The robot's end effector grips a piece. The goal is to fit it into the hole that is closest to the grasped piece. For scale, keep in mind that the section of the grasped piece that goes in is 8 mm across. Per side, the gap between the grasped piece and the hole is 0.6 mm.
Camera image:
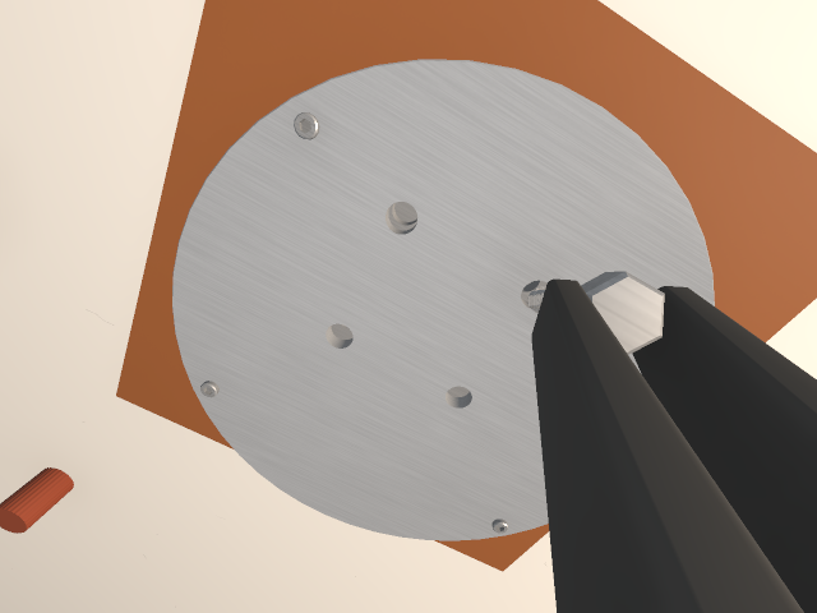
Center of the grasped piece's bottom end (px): [541, 300]
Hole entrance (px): [536, 295]
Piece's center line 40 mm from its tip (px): [607, 312]
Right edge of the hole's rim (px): [552, 295]
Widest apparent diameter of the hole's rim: 32 px
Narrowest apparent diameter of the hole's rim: 28 px
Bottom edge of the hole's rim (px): [534, 309]
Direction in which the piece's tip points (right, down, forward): [0.07, -0.07, 0.99]
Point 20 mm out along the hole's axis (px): [556, 324]
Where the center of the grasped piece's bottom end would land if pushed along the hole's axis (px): [538, 295]
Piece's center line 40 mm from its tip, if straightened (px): [594, 379]

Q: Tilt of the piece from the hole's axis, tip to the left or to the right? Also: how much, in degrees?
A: Left, 1°

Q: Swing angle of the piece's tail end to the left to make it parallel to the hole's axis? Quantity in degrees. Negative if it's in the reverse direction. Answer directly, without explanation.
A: 1

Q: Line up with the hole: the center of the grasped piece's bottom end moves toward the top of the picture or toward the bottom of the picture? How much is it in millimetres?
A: Up, 0.2 mm

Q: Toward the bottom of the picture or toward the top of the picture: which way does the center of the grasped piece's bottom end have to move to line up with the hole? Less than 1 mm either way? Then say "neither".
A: neither

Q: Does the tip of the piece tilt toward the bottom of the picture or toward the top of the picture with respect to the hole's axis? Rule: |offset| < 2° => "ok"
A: Down

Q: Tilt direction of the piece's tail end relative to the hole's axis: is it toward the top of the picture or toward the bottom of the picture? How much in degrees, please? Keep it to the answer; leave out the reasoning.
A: Up, 19°
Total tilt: 19°
